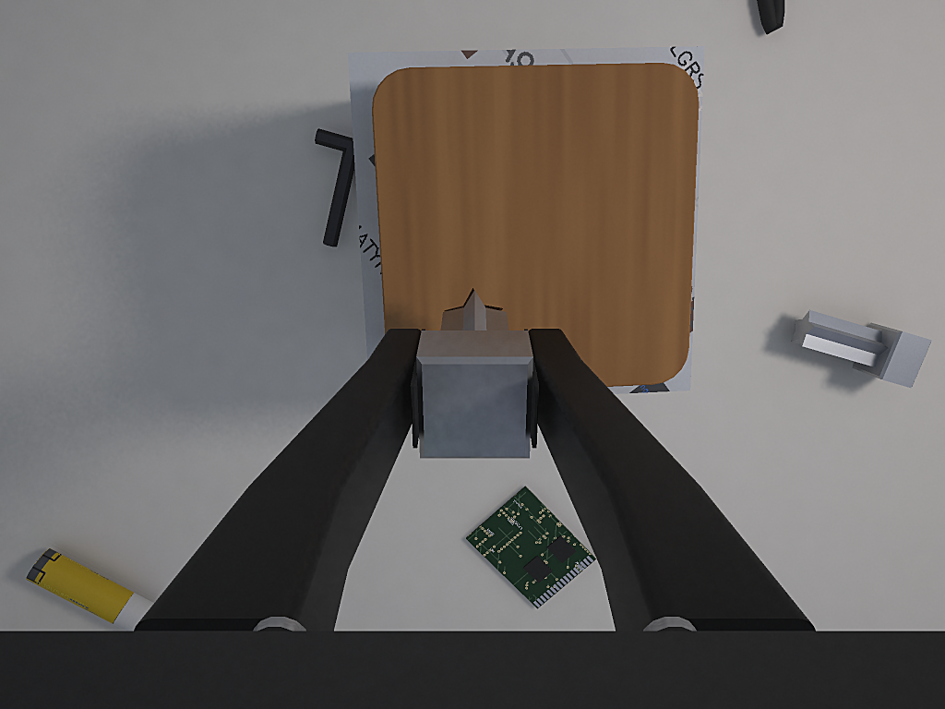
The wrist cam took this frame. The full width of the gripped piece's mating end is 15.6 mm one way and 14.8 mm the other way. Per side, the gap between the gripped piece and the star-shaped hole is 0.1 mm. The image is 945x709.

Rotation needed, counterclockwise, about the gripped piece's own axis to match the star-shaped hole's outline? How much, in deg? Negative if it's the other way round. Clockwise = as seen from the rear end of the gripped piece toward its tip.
1.3
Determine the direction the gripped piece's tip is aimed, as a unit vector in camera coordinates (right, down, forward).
[0.00, -0.39, 0.92]
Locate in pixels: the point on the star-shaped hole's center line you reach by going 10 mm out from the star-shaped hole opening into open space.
(476, 325)
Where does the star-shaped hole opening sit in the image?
(473, 319)
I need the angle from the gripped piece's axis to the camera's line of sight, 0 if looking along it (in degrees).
19.5
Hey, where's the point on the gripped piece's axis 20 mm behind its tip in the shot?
(474, 352)
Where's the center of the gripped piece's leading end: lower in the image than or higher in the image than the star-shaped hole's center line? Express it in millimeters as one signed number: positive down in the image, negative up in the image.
-2
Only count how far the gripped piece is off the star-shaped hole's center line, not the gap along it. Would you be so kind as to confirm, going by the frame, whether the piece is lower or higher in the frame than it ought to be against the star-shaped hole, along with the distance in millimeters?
Higher, 2 mm
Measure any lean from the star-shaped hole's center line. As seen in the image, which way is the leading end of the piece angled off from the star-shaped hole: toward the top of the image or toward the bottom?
top
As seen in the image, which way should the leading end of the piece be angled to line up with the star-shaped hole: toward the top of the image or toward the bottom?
bottom
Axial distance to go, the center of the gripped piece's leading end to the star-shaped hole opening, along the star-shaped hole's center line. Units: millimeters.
Unclear when looking along the axis: roughly 9 to 29 mm. A look from the side would help.
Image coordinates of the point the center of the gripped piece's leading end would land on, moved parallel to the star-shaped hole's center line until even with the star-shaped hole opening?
(470, 312)
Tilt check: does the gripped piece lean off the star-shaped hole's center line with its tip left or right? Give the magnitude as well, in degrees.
3.8° right
